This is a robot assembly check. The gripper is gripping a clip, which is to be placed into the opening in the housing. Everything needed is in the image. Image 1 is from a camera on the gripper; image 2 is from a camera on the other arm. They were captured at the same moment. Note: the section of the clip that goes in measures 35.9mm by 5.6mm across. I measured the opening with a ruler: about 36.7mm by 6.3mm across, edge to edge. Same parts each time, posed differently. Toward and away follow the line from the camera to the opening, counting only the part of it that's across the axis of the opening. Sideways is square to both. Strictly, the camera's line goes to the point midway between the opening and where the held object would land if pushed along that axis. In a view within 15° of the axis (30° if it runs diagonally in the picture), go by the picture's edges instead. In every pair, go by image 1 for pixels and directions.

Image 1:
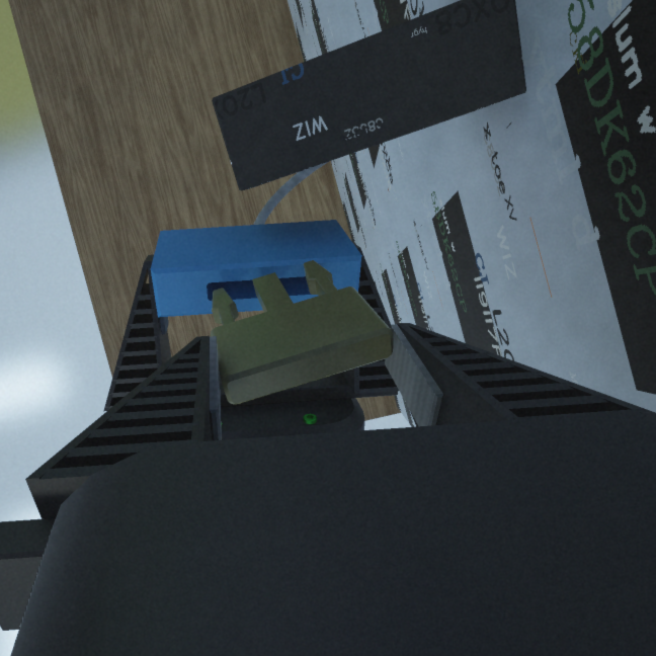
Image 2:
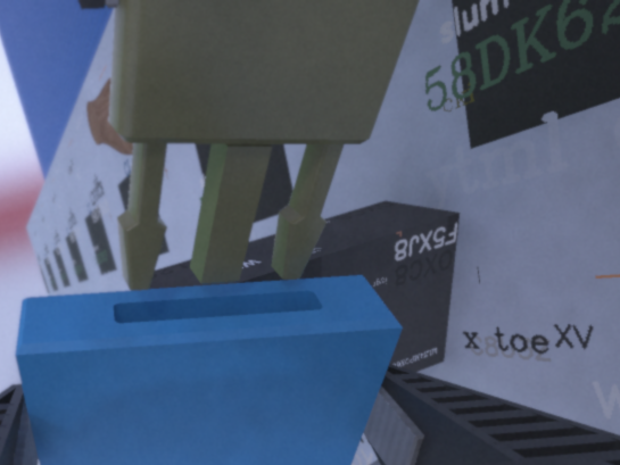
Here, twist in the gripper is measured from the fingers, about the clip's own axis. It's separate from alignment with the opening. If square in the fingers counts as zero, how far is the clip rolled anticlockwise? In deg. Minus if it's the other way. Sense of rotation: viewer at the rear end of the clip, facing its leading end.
11
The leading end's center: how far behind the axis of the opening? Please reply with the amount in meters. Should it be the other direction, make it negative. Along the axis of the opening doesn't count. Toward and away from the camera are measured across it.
-0.0035
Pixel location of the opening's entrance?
(264, 288)
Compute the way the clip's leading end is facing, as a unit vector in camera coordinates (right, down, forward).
[-0.16, -0.53, 0.83]

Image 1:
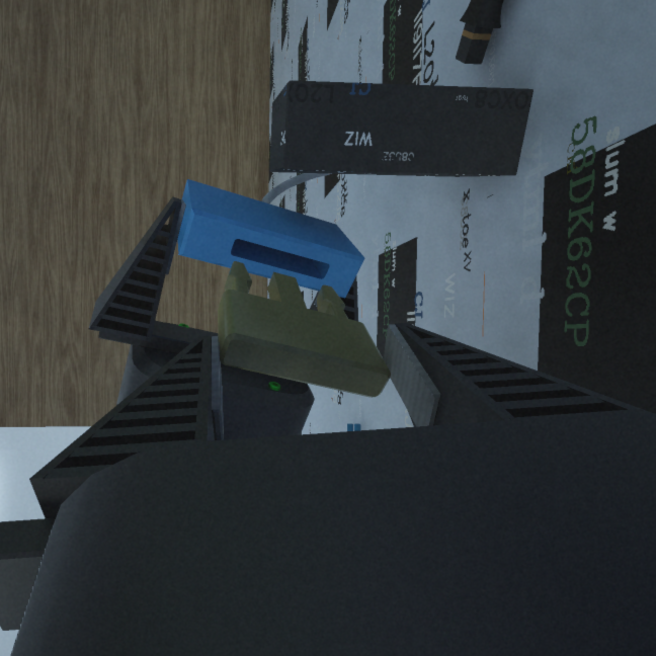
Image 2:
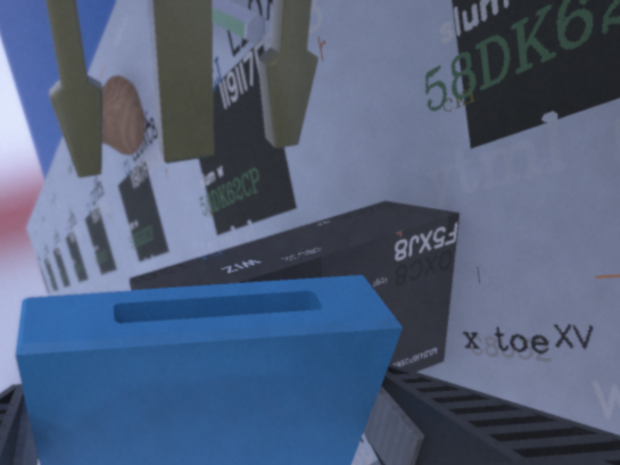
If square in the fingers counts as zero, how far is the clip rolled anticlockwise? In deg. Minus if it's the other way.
-20
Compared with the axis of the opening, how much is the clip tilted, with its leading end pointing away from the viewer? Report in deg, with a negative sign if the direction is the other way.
3
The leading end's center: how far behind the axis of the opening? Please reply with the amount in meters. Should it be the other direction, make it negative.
-0.0057
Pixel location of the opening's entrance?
(281, 259)
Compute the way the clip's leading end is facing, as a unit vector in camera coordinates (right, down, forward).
[-0.05, -0.54, 0.84]

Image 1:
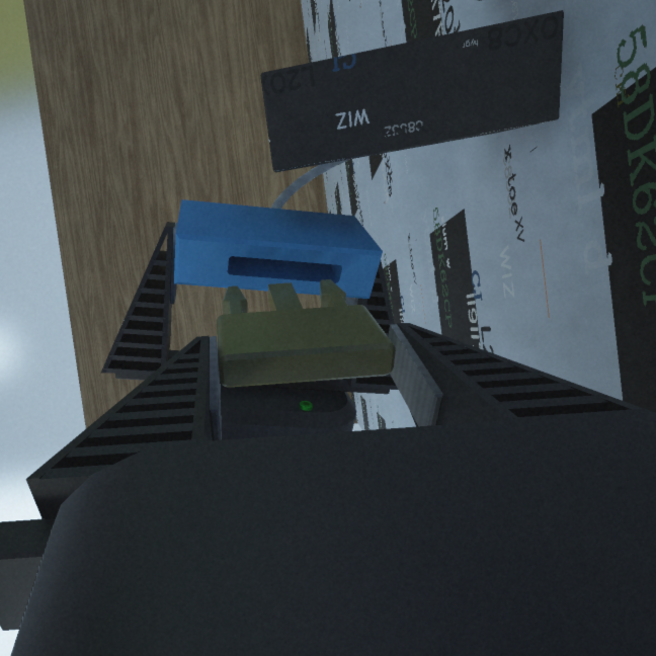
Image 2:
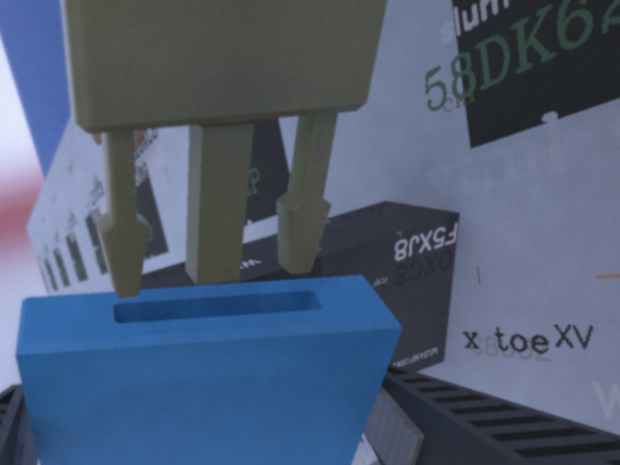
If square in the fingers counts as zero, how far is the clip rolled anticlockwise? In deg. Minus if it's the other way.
0
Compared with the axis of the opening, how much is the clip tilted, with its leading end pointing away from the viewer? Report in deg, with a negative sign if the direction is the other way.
5
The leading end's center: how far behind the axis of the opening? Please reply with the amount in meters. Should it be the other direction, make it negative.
0.0026
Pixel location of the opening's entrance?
(285, 270)
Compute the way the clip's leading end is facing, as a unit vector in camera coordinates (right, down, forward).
[-0.06, -0.48, 0.88]

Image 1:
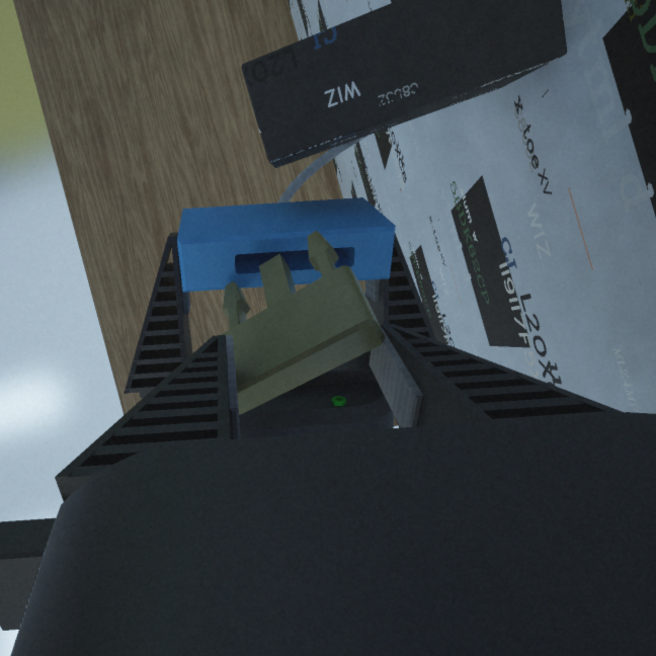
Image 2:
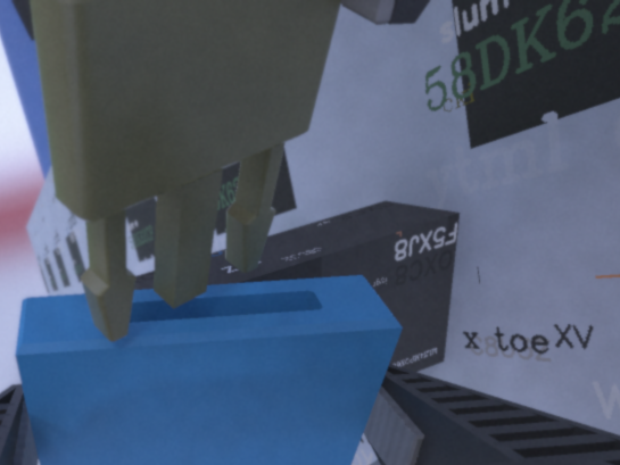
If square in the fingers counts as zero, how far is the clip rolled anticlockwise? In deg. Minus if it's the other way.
31
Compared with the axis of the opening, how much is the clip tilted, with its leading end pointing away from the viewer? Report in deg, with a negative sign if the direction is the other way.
-10
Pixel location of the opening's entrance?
(294, 260)
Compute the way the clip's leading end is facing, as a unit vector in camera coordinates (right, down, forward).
[-0.07, -0.65, 0.75]

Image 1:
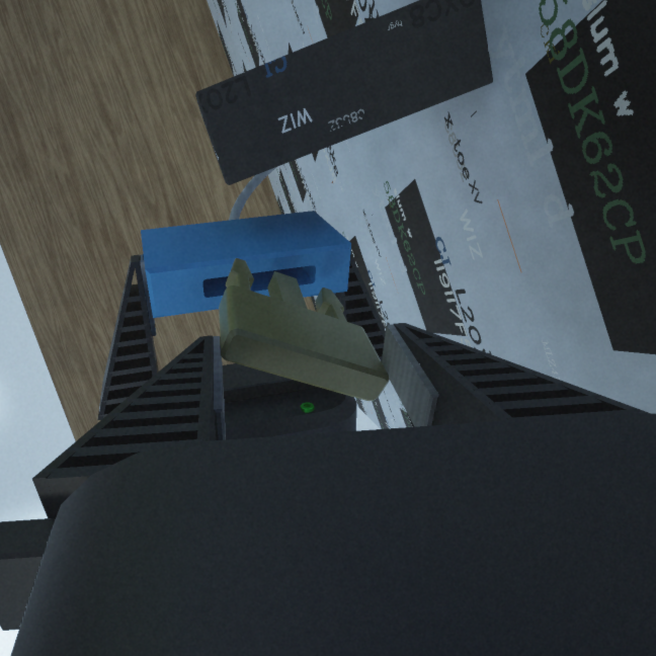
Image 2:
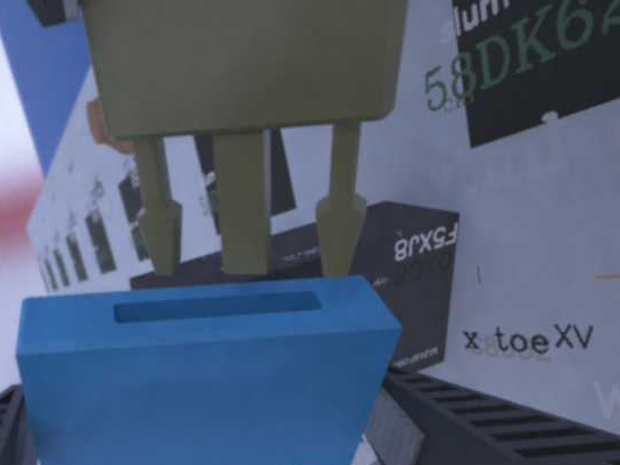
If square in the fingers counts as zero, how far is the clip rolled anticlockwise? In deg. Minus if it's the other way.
-23
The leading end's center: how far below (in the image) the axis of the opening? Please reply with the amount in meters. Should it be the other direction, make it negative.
-0.0020
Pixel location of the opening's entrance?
(260, 281)
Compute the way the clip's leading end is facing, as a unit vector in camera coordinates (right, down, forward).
[-0.05, -0.54, 0.84]
